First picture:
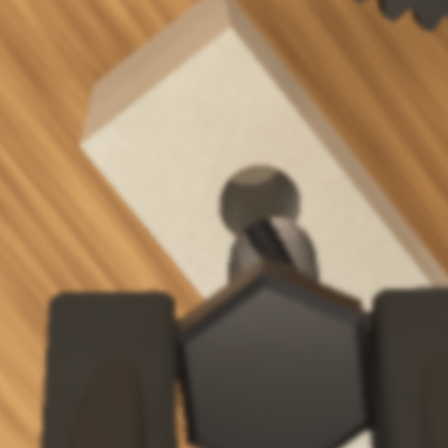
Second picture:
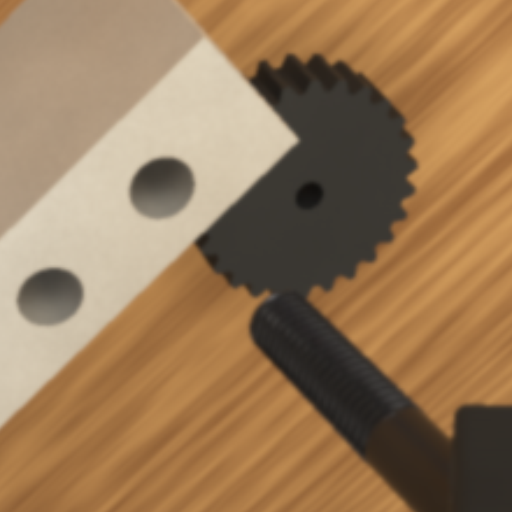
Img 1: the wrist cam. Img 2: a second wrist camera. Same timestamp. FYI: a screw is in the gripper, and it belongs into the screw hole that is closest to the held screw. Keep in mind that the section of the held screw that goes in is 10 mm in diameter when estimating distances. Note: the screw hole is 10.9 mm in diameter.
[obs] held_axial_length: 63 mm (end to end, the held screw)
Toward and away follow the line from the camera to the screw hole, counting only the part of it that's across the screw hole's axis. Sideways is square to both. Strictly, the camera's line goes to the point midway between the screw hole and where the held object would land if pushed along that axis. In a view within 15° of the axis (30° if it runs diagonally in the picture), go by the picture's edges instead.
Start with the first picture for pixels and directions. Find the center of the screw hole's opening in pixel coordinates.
(260,205)
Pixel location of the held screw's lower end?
(273,259)
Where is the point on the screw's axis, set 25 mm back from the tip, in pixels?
(273,300)
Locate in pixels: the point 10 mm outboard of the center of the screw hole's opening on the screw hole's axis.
(263,222)
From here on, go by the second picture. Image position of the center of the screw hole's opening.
(162,188)
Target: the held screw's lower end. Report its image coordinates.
(278,320)
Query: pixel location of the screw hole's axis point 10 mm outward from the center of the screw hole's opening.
(184,219)
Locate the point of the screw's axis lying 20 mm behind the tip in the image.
(350,392)
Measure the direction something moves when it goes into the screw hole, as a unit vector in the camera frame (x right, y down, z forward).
[-0.44, -0.63, 0.64]
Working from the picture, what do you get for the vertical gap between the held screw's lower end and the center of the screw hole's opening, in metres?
0.041
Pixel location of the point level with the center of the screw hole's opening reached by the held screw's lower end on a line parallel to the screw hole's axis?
(180,183)
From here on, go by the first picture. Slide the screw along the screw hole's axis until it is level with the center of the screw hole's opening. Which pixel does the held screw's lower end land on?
(257,183)
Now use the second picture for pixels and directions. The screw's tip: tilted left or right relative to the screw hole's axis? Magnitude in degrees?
6 degrees left
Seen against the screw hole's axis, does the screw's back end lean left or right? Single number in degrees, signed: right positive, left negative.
6
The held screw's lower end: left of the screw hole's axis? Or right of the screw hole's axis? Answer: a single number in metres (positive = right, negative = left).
0.003
